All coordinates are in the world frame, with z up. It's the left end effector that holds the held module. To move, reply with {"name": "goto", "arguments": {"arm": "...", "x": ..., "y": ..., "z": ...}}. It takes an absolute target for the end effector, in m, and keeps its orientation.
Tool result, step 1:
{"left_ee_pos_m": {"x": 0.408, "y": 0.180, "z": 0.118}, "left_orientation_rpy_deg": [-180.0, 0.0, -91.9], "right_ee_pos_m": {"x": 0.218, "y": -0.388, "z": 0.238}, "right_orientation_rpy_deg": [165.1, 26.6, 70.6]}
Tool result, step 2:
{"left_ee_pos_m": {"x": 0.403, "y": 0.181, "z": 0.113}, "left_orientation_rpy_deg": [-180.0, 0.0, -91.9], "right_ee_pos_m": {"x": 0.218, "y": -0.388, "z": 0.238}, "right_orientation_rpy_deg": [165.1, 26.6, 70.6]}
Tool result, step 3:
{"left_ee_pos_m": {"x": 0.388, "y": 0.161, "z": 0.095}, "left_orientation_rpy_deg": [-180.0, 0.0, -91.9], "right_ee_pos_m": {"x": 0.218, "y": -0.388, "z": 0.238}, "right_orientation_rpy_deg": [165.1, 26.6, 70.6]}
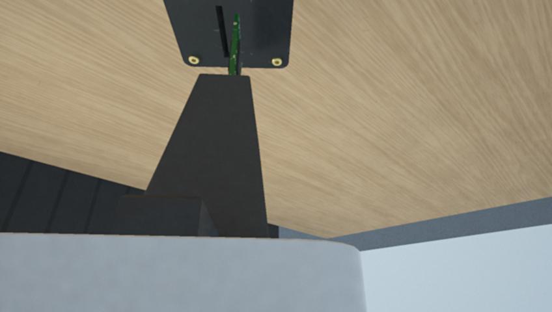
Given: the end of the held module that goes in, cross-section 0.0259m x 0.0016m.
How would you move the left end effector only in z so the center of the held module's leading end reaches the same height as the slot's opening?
{"name": "goto", "arguments": {"arm": "left", "x": 0.388, "y": 0.161, "z": 0.089}}
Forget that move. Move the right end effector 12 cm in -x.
{"name": "goto", "arguments": {"arm": "right", "x": 0.098, "y": -0.388, "z": 0.238}}
